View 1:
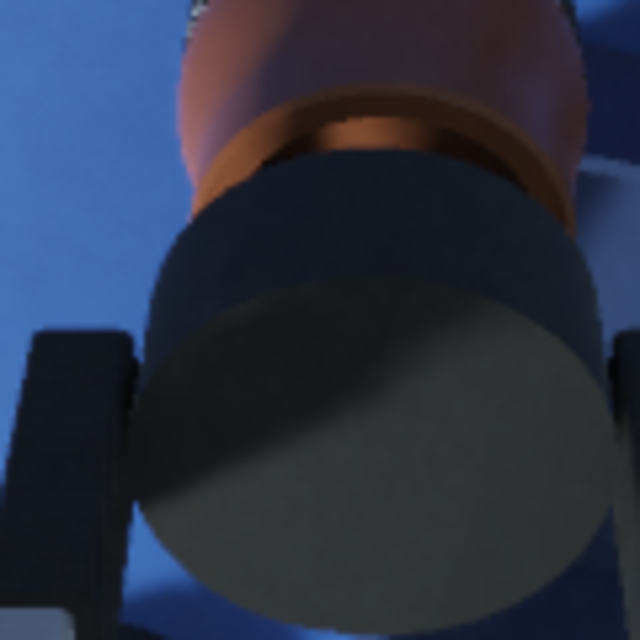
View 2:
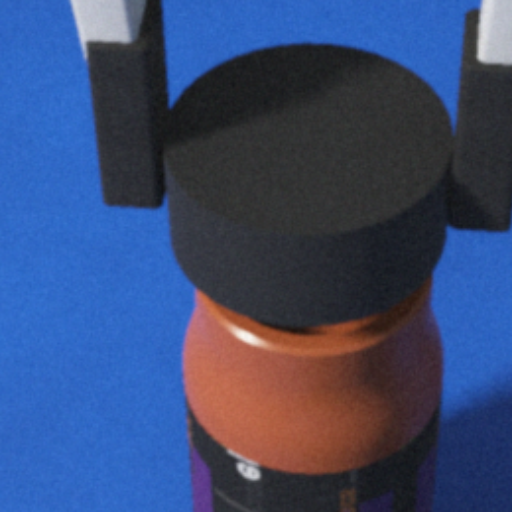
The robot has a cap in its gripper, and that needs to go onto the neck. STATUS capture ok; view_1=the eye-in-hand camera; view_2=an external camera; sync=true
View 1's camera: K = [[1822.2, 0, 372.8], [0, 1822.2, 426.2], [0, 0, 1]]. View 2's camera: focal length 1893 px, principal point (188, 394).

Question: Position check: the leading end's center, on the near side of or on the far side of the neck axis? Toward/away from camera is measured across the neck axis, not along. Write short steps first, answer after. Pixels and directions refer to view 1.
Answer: View 1: leading end at (374, 335), neck at (382, 252)
View 2: leading end at (307, 227), neck at (313, 262)
Let g be the gap along the axis, d the offset away from view 1's camera, and s the offset to the right in view 1
s ≈ -0.8 mm
In view 1 it looks 8.2 mm out along the axis: 0.61 g + 0.79 d = 8.2
In view 2 it looks 5.6 mm out along the axis: 0.69 g - 0.72 d - 0.06 s = 5.6
Solving: g = 10.5 mm, d = 2.3 mm
So: far side

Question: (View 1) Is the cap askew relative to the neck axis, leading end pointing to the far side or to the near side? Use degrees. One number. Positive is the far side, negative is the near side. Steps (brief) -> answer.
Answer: If it were straight, the cap would be seen about 40° from end-on
It's seen about 39° from end-on
Its rear end leans 40 - 39 = 1° to the near side, so its leading end points to the far side
So: +1

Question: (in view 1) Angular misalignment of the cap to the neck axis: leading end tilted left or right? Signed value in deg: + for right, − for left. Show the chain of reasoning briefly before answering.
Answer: Leading end at (374, 335)
10 mm back along its center line: (373, 401)
If it were straight, that would be at (374, 403)
The difference has a component of 0.6 px left
At about 10.52 px/mm, that's 0.6 / 10.52 = 0.1 mm
Its rear end leans asin(0.1 / 10) = 1° that way, so its leading end points right
So: +1
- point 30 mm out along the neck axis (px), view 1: (383, 456)
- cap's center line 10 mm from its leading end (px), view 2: (307, 181)
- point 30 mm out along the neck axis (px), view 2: (314, 127)
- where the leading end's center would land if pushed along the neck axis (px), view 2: (307, 272)
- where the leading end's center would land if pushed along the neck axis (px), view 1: (374, 269)
